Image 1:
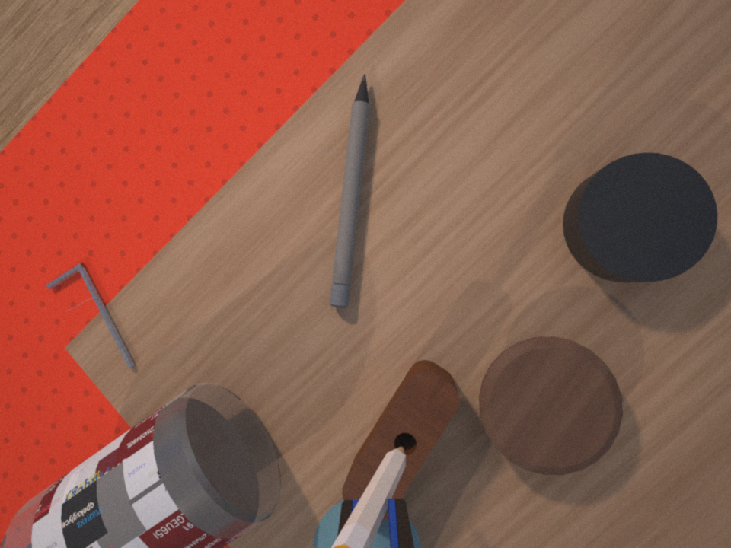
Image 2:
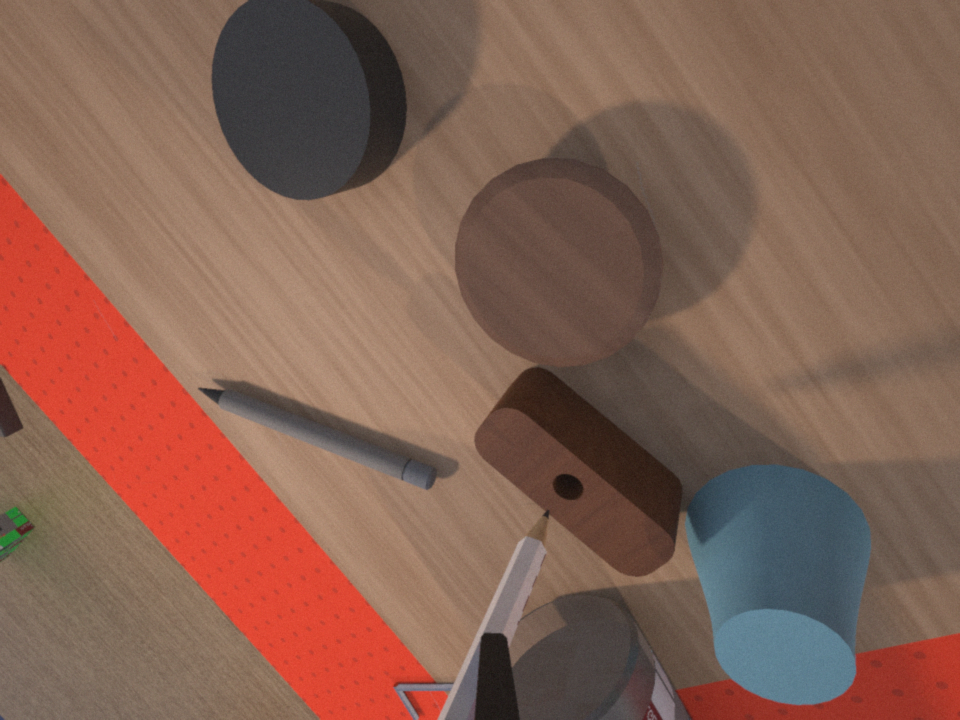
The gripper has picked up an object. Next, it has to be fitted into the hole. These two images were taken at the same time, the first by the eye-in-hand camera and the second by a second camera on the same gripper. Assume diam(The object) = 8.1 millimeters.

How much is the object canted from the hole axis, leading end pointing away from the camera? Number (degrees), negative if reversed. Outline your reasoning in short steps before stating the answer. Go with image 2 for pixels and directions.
If it were straight, the object would be seen about 41° from end-on
It's seen about 48° from end-on
Its tail end leans 48 - 41 = 7° away from the camera, so its leading end points towards the camera
Answer: -7
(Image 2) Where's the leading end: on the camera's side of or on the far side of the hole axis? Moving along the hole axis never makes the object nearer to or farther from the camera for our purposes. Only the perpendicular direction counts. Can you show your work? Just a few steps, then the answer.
Image 2: leading end at (548, 510), hole at (567, 487)
Image 1: leading end at (402, 447), hole at (405, 444)
Let g be the gap along the axis, d the offset away from image 2's camera, and s the offset to the right in image 2
s ≈ -2.6 mm
In image 2 it looks 8.5 mm out along the axis: 0.63 g + 0.78 d + 0.01 s = 8.5
In image 1 it looks -1.0 mm across the axis (right is positive): -1.0 d - 0.09 s = -1.0
Solving: g = 12.0 mm, d = 1.2 mm
Answer: far side
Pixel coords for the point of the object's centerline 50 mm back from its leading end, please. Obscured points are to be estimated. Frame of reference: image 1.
(374, 502)
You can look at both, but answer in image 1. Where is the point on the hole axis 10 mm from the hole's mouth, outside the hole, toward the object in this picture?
(404, 452)
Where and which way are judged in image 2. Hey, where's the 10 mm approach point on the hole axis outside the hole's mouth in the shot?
(559, 507)
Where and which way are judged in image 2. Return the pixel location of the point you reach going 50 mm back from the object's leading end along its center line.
(481, 666)
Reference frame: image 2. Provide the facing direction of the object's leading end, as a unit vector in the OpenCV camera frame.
[0.39, -0.50, 0.77]
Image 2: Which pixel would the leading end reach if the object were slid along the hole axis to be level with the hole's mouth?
(558, 486)
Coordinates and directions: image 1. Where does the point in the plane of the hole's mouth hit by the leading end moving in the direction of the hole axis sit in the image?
(403, 437)
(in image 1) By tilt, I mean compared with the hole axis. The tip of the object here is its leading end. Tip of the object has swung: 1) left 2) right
2
